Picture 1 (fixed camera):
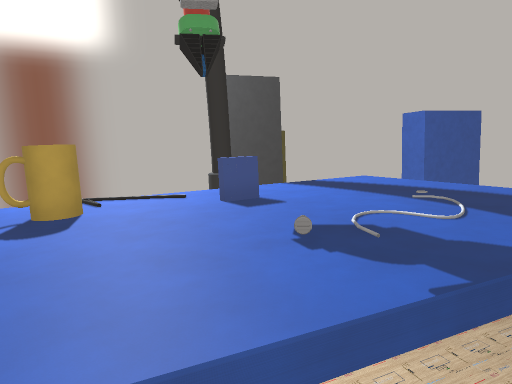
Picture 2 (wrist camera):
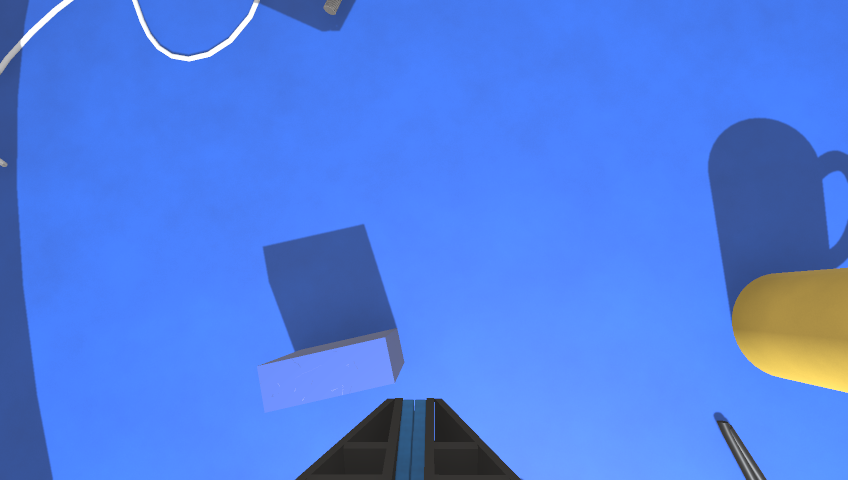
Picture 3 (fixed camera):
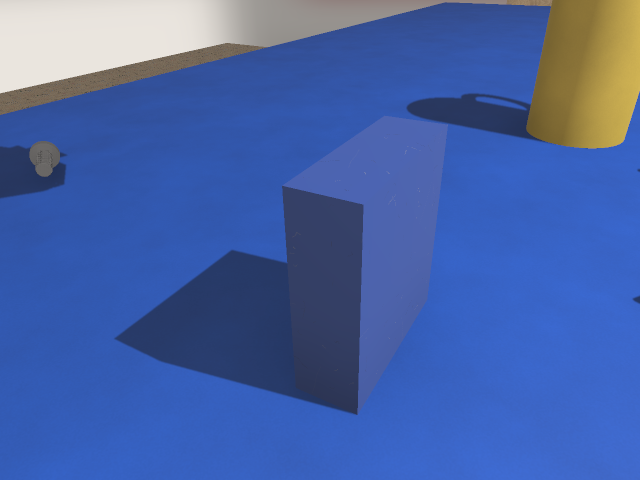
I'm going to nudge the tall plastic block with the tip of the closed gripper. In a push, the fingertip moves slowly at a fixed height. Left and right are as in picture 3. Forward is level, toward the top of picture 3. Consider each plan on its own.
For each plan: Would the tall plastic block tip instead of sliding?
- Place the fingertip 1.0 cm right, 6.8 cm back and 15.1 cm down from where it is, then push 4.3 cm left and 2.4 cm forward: Yes
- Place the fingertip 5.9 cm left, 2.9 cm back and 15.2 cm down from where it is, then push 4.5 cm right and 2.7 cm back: Yes
